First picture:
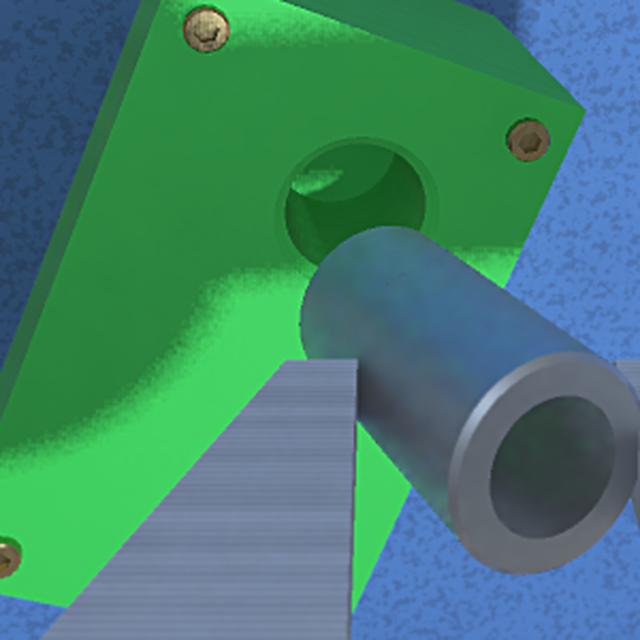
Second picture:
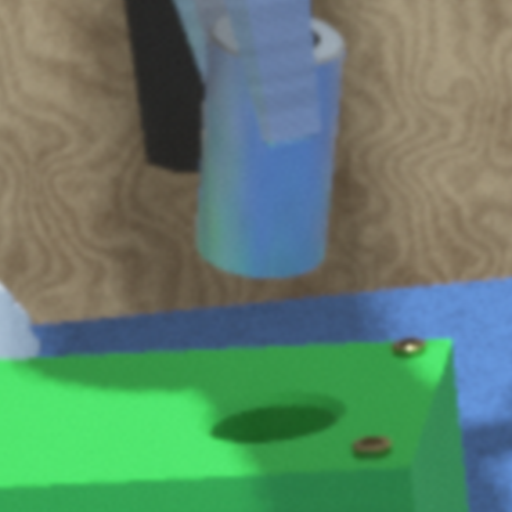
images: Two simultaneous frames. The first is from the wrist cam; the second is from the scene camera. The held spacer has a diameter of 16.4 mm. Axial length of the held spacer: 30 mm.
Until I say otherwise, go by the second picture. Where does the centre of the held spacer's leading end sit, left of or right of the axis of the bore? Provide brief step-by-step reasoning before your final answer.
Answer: Leading end at (260, 246), bore at (272, 416)
Gap along the axis ≈ 23.0 mm
Pushed straight in, it lands at (280, 412)
Its miss has a component of 8.7 px right
Scale that way ≈ 7.7 px/mm
Offset = 8.7 / 7.7 = 1.1 mm
So: Right
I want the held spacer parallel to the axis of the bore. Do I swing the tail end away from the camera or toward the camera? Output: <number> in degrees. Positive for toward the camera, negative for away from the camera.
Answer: -13
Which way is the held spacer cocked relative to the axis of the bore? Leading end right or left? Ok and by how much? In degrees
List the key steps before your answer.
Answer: Leading end at (260, 246)
10 mm back along its center line: (266, 178)
If it were straight, that would be at (251, 172)
The difference has a component of 13.5 px right
At about 7.99 px/mm, that's 13.5 / 7.99 = 1.7 mm
Its tail end leans asin(1.7 / 10) = 10° that way, so its leading end points left
So: Left, 10°
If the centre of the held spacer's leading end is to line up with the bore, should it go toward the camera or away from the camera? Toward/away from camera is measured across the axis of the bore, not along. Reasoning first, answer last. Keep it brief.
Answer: The second picture: leading end at (260, 246), bore at (272, 416)
The first picture: leading end at (380, 310), bore at (357, 215)
Let g be the gap along the axis, d the offset away from the second picture's camera, and s the offset to the right in the second picture
s ≈ 1.1 mm
In the second picture it looks 22.2 mm out along the axis: 0.94 g + 0.34 d = 22.2
In the first picture it looks -0.7 mm across the axis (right is positive): -0.89 d + 0.45 s = -0.7
Solving: g = 23.1 mm, d = 1.3 mm
So: Toward
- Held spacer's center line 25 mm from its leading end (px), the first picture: (517, 434)
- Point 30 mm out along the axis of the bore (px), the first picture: (405, 363)
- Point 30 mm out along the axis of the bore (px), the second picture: (245, 198)
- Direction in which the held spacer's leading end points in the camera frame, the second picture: [-0.19, 0.85, 0.50]
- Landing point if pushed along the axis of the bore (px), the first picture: (347, 205)
